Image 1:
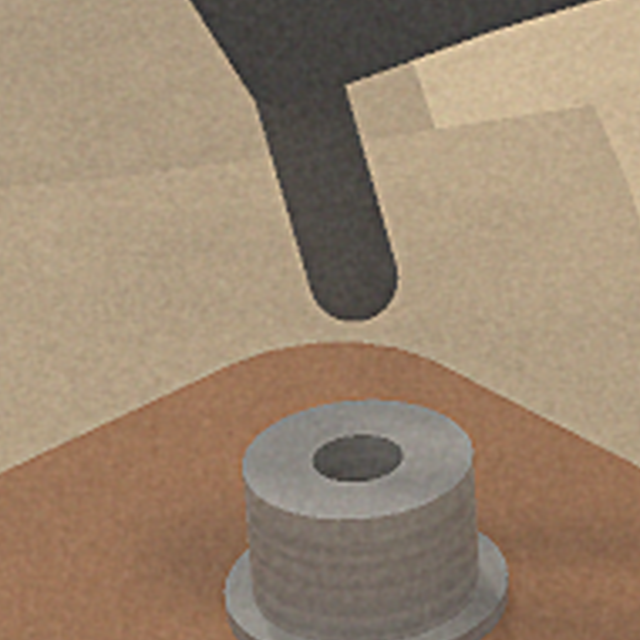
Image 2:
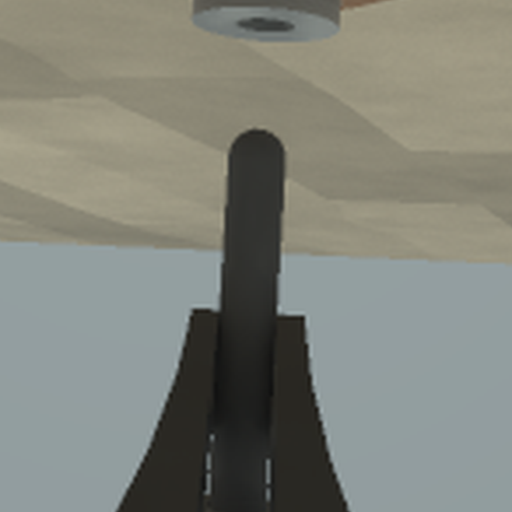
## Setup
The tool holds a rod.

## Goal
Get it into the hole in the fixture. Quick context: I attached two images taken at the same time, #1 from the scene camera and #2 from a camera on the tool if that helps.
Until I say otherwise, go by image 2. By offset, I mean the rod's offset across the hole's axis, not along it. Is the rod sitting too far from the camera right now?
No
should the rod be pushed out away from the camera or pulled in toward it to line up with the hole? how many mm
pushed out away from the camera, 1.2 mm
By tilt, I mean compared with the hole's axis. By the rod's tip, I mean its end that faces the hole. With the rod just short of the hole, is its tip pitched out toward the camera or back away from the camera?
Out toward the camera
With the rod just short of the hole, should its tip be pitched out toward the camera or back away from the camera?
Back away from the camera
